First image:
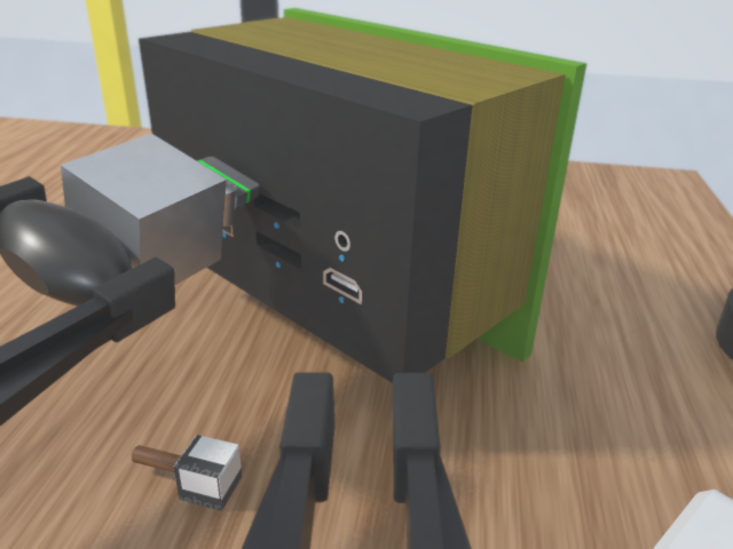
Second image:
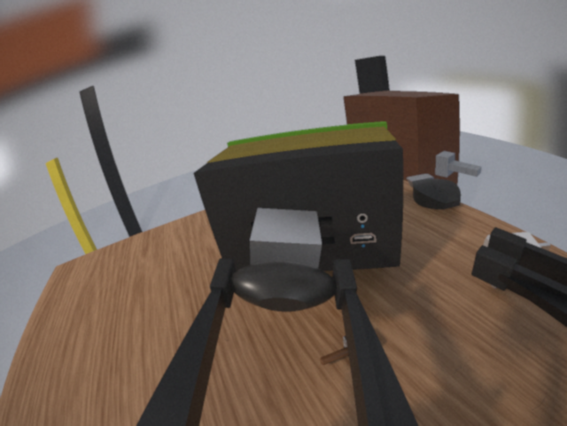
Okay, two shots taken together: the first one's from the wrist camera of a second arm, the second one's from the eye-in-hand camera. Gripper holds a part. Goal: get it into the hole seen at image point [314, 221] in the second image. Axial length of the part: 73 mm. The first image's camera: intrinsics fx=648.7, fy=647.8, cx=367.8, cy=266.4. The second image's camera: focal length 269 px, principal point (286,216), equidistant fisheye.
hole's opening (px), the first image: (276,209)
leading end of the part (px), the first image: (235,175)
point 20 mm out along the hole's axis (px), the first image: (224,228)
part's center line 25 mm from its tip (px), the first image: (175,202)
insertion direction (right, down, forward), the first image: [0.69, -0.35, 0.64]
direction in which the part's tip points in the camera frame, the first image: [0.57, -0.42, 0.71]
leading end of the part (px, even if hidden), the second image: (286,215)
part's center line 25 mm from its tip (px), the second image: (285,237)
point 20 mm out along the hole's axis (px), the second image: (311,239)
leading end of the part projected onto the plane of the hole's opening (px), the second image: (287,212)
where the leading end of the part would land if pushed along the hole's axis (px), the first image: (244,172)
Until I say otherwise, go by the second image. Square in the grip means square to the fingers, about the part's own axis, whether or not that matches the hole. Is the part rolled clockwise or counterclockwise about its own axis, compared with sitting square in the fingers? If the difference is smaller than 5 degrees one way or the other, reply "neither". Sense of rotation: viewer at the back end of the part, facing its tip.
neither
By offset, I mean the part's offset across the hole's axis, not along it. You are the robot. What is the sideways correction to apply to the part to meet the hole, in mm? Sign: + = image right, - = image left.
+18 mm
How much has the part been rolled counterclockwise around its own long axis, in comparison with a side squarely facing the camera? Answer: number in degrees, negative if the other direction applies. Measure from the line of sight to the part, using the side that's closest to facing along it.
-1
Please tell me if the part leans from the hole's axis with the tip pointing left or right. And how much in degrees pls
9 degrees left
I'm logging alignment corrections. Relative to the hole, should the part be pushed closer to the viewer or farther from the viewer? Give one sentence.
It should be pushed farther from the viewer.
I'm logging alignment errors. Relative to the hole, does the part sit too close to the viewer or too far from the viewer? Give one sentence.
It sits too close to the viewer.
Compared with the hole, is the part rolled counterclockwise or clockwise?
clockwise
